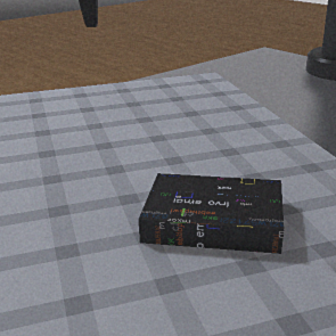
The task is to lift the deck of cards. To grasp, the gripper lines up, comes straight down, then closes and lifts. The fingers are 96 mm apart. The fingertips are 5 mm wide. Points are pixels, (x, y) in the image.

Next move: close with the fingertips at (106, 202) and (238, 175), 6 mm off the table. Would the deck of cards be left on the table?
Yes.
